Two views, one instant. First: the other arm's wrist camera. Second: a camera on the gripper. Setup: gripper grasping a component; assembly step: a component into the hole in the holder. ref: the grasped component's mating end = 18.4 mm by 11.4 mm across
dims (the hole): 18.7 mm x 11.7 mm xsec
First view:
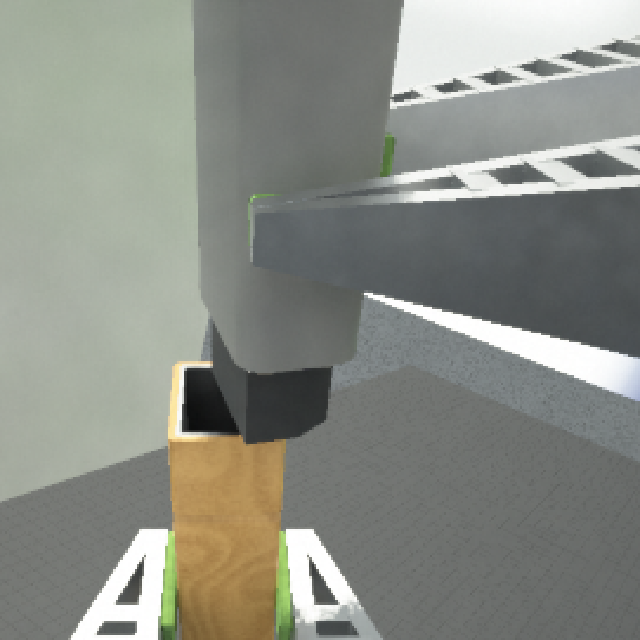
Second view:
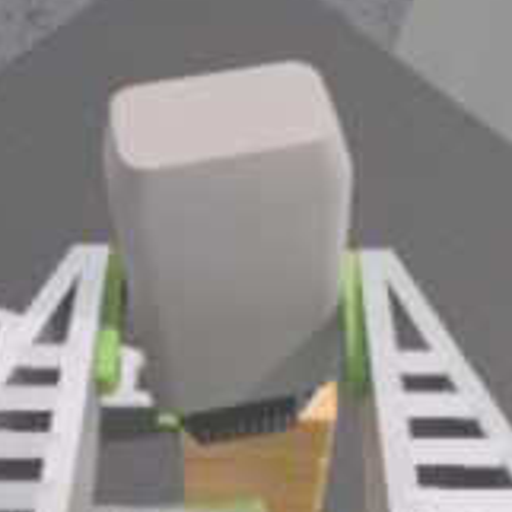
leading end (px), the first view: (269, 401)
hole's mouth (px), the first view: (225, 397)
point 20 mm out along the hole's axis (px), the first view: (225, 241)
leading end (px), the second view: (240, 404)
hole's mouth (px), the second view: (258, 374)
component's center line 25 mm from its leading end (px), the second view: (233, 290)
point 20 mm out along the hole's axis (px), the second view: (263, 284)
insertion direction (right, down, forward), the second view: [-0.01, 0.61, 0.80]
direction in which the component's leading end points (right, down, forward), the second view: [0.04, 0.61, 0.79]
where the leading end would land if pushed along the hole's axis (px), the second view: (240, 407)
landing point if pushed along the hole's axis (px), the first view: (268, 406)

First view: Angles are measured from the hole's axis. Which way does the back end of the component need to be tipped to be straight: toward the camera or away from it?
The back end needs to be tipped away from the camera.

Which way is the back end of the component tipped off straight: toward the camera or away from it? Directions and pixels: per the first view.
The back end is tipped toward the camera.

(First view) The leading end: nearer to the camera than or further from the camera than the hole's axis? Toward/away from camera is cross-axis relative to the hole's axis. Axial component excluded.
nearer

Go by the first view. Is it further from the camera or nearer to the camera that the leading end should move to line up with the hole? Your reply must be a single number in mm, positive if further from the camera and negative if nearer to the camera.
2

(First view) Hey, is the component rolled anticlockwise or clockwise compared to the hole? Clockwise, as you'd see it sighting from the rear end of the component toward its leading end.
anticlockwise

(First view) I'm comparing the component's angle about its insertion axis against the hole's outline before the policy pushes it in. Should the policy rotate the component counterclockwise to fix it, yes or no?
No.

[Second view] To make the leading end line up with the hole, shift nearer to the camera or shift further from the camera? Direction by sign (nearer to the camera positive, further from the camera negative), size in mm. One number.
-6

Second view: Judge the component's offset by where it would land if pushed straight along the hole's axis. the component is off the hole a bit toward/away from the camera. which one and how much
toward, 6 mm
